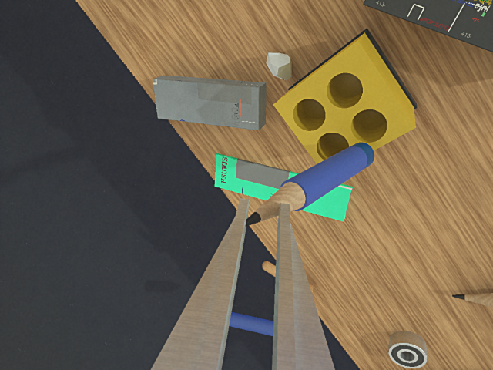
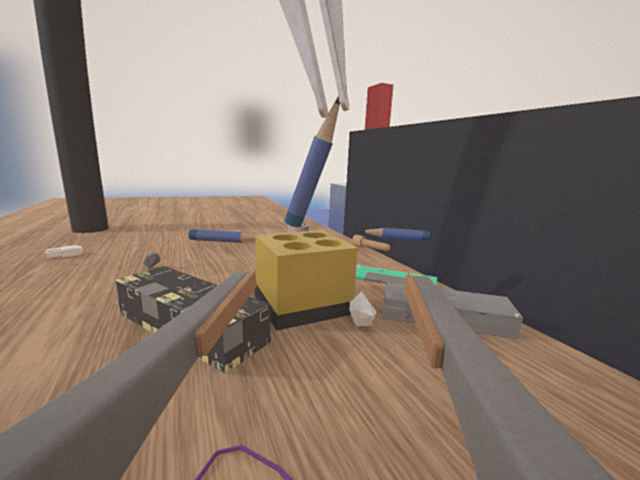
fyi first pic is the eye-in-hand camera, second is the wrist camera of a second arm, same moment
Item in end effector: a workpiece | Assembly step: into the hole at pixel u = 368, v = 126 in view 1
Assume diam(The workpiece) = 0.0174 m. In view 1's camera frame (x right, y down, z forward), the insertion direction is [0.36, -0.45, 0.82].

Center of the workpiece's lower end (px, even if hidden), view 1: [362, 154]
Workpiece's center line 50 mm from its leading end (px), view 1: [324, 177]
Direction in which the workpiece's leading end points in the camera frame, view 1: [0.66, -0.32, 0.68]
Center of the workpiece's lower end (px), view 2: [292, 223]
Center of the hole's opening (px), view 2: [285, 237]
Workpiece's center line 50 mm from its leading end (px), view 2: [310, 174]
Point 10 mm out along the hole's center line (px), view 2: [285, 226]
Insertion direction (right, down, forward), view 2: [-0.04, 0.96, 0.28]
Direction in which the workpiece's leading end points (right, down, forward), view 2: [-0.36, 0.85, 0.38]
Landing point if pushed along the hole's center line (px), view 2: [292, 233]
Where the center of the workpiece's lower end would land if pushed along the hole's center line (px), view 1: [363, 149]
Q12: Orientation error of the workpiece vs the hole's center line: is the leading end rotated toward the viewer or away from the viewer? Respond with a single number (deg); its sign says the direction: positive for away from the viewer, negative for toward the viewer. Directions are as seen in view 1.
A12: 1
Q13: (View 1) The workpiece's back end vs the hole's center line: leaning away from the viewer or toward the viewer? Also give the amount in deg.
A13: Toward, 1 deg
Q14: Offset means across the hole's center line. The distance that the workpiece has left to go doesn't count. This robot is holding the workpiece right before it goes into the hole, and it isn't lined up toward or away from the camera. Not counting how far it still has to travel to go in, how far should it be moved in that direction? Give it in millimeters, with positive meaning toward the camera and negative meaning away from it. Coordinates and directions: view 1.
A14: +16.8 mm
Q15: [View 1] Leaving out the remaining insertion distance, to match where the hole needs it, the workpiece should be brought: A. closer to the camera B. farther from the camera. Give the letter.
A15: A
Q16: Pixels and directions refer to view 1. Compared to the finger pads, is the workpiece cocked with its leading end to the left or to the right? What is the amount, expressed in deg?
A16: Right, 36 deg
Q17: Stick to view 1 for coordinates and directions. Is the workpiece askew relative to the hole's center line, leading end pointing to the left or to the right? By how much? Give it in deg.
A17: Right, 21 deg
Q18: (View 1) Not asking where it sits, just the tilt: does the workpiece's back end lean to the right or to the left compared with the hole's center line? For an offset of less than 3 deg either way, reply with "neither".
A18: Left
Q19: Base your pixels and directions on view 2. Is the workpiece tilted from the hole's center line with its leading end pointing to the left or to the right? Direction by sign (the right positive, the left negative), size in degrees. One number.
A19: -18
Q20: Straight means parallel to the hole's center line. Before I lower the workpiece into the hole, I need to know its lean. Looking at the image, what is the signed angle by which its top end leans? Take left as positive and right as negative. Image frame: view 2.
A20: -18°
